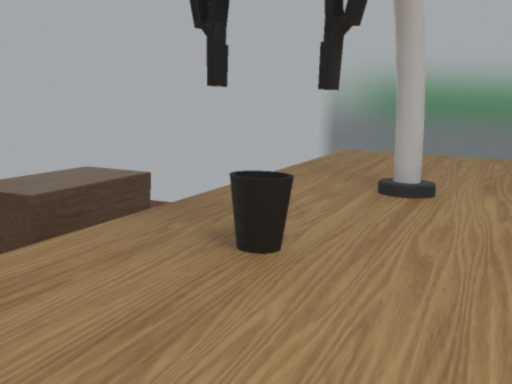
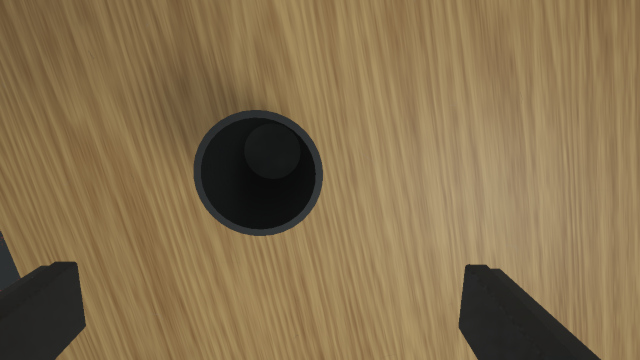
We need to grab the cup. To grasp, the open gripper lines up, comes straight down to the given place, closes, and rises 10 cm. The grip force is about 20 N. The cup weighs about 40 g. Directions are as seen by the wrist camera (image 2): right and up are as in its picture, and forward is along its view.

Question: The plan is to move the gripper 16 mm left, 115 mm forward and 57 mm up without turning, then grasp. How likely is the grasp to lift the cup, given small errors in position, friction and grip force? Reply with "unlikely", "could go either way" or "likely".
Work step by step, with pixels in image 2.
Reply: Open fingertips: (175, 136) and (361, 139)
Their height above the table: 28 mm
Way in: clear.
The fingers overlap it by 44 mm from their tips.
Width at the pads: 58 mm
Once gripped, the pads press on it about 10° from head-on.
Weight: about 40 g
Center of mass: (267, 160), 13 mm horizontally from the middle of where it's gripped
The pads can hold that.
Answer: likely
